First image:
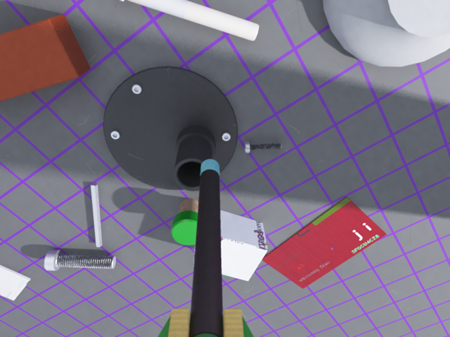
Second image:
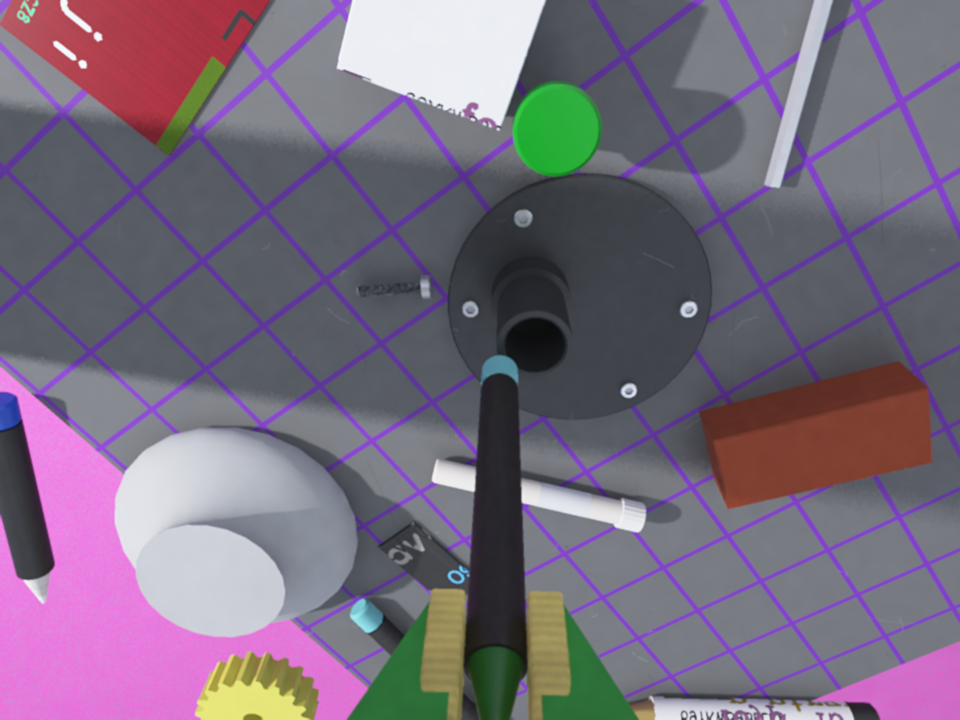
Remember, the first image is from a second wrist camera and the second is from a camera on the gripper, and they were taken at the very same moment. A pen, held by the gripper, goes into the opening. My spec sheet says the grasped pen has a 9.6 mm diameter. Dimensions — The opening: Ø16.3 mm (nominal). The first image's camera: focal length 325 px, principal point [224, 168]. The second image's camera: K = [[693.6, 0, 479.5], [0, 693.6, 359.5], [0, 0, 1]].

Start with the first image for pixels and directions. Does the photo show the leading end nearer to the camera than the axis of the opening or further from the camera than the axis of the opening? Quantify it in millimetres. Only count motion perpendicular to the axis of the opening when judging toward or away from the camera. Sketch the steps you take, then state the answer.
The first image: leading end at [210, 166], opening at [192, 175]
The second image: leading end at [499, 369], opening at [534, 346]
Let g be the gap along the axis, d the offset away from the first image's camera, and s the offset to the right in the first image
s ≈ 9.0 mm
In the first image it looks -5.7 mm out along the axis: 0.53 g + 0.85 d - 0.04 s = -5.7
In the second image it looks 5.4 mm out along the axis: 0.43 g - 0.89 d - 0.15 s = 5.4
Solving: g = 1.2 mm, d = -7.0 mm
Final answer: Nearer, 7.0 mm
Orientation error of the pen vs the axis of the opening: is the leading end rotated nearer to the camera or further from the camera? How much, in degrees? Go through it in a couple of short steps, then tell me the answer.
If it were straight, the pen would be seen about 30° from end-on
It's seen about 30° from end-on
Its back end leans 30 - 30 = 0°
Final answer: 0°
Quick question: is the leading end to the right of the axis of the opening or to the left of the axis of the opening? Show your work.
Leading end at [210, 166], opening at [192, 175]
Gap along the axis ≈ 1.1 mm
Pushed straight in, it lands at [210, 165]
Its miss has a component of 16.9 px to the right
Scale that way ≈ 1.88 px/mm
Offset = 16.9 / 1.88 = 9.0 mm
Final answer: Right
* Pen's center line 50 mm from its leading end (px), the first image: [208, 229]
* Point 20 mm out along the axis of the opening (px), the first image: [190, 196]
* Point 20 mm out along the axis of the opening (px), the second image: [538, 382]
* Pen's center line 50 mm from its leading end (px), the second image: [498, 480]
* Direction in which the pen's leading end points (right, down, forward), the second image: [0.03, -0.45, 0.89]
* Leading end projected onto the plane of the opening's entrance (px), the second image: [499, 367]
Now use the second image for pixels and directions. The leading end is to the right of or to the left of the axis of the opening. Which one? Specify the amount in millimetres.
Left, 9.7 mm
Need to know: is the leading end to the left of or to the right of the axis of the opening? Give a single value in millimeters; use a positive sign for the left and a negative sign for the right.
9.7
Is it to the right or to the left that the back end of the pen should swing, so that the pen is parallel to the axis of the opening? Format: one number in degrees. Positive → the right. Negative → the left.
0
